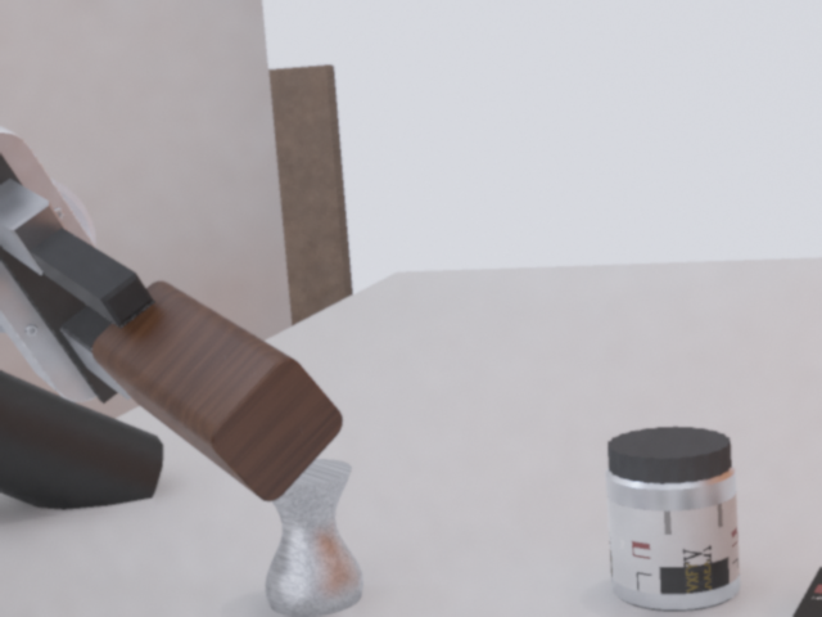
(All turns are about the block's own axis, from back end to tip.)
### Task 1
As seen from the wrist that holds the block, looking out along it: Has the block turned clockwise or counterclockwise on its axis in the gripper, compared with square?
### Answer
Clockwise
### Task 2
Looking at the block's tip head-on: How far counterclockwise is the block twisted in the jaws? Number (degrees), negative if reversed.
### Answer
9
